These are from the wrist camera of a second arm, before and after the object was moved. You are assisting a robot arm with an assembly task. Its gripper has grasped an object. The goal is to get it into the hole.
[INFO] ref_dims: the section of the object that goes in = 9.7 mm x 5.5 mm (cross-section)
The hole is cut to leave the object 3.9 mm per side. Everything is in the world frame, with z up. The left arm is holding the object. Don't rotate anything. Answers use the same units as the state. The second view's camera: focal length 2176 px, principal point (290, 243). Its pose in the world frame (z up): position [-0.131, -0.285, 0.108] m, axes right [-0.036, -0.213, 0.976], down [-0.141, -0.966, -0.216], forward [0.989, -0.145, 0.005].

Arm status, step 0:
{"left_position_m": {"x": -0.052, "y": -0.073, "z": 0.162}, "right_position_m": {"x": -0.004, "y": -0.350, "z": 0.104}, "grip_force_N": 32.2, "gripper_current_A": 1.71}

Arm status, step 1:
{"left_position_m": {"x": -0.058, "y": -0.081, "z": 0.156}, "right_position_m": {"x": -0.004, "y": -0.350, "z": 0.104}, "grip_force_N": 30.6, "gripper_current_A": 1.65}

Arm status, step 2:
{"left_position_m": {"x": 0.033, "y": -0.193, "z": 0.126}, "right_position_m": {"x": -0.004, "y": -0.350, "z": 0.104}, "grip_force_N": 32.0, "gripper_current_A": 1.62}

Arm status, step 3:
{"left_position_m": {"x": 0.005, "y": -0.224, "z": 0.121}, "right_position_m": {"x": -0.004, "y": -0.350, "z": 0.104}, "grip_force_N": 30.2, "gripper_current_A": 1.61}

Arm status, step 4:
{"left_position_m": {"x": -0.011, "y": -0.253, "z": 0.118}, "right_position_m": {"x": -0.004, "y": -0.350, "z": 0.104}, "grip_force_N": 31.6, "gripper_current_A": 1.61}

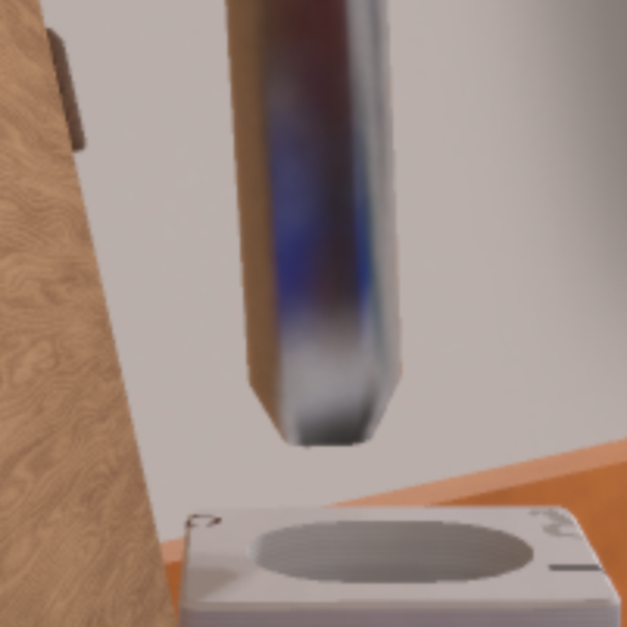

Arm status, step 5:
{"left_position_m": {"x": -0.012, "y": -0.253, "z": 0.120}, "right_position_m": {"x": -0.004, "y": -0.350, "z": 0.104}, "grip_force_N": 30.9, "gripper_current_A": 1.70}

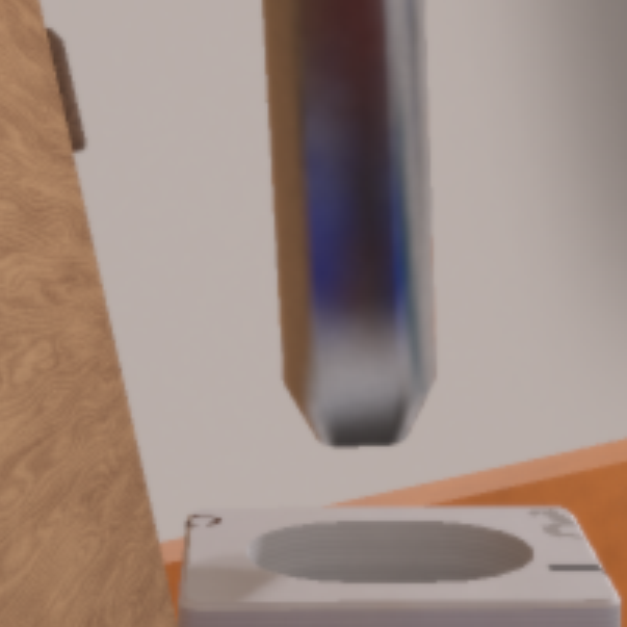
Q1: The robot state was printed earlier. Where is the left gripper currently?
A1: {"x": -0.012, "y": -0.253, "z": 0.120}
